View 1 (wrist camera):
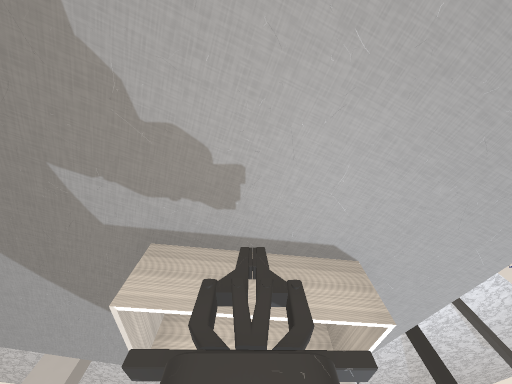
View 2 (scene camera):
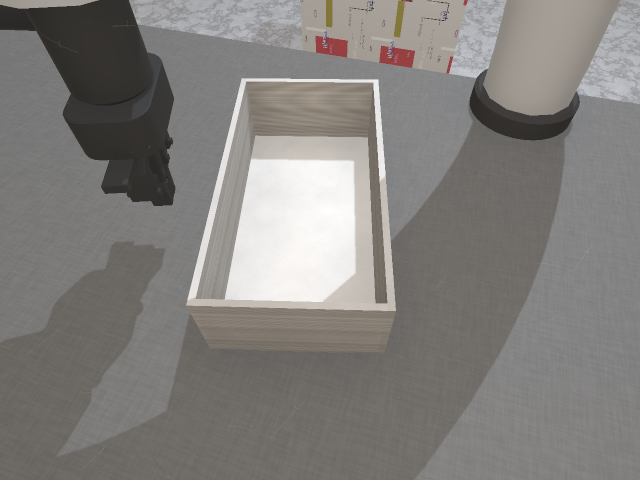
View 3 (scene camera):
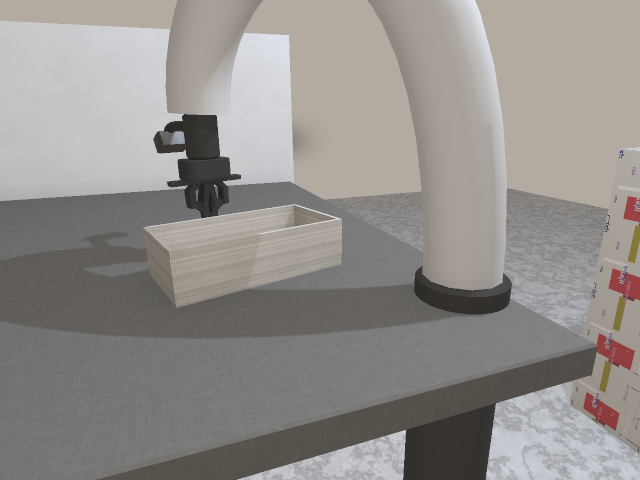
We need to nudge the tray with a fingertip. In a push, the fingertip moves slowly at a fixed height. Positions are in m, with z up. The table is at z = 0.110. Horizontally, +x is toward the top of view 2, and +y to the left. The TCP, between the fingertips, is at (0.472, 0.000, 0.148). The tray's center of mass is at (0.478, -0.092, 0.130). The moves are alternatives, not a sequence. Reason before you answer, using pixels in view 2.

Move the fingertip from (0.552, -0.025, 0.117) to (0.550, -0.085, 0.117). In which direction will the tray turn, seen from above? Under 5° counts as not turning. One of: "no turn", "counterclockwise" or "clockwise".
Center of mass: (304, 206)
Path: (226, 150) to (297, 151)
Looking along the push, its line passes 0.071 m left of the center of mass.
Pushing on the left turns it clockwise.
Answer: clockwise

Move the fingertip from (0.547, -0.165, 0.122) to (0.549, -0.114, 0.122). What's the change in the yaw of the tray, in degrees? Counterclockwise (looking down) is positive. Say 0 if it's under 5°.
Center of mass: (304, 206)
Path: (396, 148) to (333, 147)
Looking along the push, its line passes 0.071 m right of the center of mass.
Pushing on the right turns it counterclockwise.
Answer: 19

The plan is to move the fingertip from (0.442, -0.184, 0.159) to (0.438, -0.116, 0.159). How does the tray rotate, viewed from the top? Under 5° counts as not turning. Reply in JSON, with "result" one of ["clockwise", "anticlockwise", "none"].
Center of mass: (304, 206)
Path: (455, 220) to (340, 225)
Looking along the push, its line passes 0.041 m left of the center of mass.
Pushing on the left turns it clockwise.
Answer: {"result": "clockwise"}
